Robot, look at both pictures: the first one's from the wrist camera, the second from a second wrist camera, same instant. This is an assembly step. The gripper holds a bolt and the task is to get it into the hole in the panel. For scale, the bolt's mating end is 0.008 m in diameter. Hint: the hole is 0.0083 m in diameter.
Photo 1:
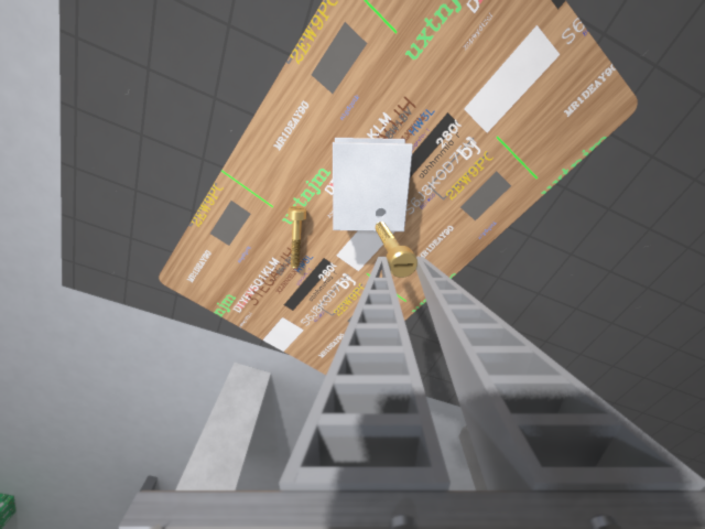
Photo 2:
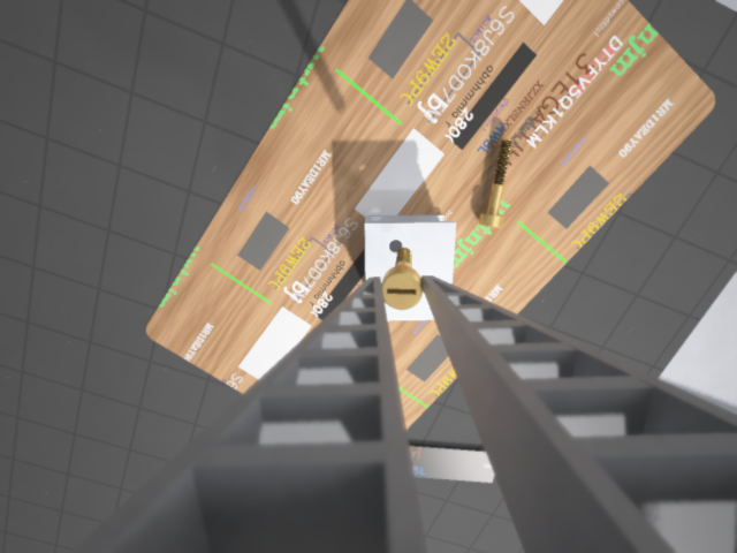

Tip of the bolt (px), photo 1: [380, 226]
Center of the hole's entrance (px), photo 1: [380, 213]
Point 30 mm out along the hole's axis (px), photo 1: [384, 228]
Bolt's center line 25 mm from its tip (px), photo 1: [389, 241]
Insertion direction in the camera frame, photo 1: [0.00, -0.44, 0.90]
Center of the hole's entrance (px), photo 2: [395, 246]
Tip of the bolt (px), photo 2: [404, 254]
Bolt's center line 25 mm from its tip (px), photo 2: [403, 267]
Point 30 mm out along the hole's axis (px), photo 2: [400, 258]
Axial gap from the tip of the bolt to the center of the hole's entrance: 25 mm
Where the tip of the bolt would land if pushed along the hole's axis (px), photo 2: [399, 244]
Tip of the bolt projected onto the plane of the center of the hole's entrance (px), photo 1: [377, 214]

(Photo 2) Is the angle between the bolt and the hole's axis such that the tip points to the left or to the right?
Right

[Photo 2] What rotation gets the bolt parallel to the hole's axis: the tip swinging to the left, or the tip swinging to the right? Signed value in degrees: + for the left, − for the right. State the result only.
7

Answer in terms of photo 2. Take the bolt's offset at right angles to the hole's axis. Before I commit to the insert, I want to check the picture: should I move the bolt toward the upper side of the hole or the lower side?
Move it toward the lower side in the picture.

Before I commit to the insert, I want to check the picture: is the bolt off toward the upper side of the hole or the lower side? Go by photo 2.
It's off toward the upper side in the picture.

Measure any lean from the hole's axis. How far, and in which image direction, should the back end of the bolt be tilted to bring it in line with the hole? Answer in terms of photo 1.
7° to the left

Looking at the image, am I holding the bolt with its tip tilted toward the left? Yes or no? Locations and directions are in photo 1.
Yes
